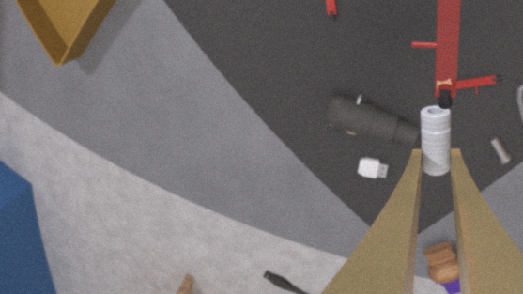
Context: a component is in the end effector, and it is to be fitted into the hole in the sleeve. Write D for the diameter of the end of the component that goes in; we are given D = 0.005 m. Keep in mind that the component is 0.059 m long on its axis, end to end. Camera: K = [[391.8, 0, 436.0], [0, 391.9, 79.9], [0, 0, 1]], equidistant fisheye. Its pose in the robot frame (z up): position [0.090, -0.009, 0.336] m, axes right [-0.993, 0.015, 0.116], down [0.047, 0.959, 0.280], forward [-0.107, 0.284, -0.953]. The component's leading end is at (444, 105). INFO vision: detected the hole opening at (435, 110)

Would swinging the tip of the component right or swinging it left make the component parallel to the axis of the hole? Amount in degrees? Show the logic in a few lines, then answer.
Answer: Tip at (444, 105)
30 mm back along its center line: (448, 27)
If it were straight, that would be at (444, 22)
The difference has a component of 3.6 px right
At about 3.05 px/mm, that's 3.6 / 3.05 = 1.2 mm
Its tail end leans asin(1.2 / 30) = 2° that way, so its tip points left
Answer: 2° right
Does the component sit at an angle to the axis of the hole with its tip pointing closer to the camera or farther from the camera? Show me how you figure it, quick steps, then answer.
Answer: If it were straight, the component would be seen about 69° from end-on
It's seen about 56° from end-on
Its tail end leans 69 - 56 = 13° closer to the camera, so its tip points farther from the camera
Answer: Farther
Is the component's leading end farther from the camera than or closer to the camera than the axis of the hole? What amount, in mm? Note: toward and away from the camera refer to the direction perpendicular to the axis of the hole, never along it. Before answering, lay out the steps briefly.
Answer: Tip at (444, 105), hole at (435, 110)
Gap along the axis ≈ 0.6 mm
Pushed straight in, it lands at (444, 107)
Its miss has a component of 3.0 px farther from the camera
Scale that way ≈ 1.03 px/mm
Offset = 3.0 / 1.03 = 2.9 mm
Answer: 2.9 mm farther
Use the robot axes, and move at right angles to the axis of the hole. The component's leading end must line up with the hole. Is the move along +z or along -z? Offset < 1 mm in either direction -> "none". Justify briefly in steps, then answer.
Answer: Move right ≈ -3.3 mm, along [-0.99, 0.00, 0.12]
Move farther from the camera ≈ -2.9 mm, along [-0.12, -0.01, -0.99]
z: -3.3 × 0.12 + -2.9 × -0.99 = 2.5 mm
Answer: +z
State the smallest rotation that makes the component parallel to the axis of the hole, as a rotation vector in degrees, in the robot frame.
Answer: [13, 0, 1]
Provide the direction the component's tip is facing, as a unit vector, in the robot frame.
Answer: [0.01, 0.97, -0.24]
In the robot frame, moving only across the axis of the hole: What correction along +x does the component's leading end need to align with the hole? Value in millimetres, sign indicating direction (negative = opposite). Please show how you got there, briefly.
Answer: Move right ≈ -3.3 mm, along [-0.99, 0.00, 0.12]
Move farther from the camera ≈ -2.9 mm, along [-0.12, -0.01, -0.99]
x: -3.3 × -0.99 + -2.9 × -0.12 = 3.6 mm
Answer: 3.6
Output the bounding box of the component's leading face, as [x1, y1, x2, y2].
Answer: [438, 102, 450, 109]
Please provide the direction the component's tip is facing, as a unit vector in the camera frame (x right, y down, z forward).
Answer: [-0.02, 0.86, 0.50]
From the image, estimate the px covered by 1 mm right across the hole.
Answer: 2.9
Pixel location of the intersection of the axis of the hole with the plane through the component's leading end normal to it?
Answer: (435, 108)
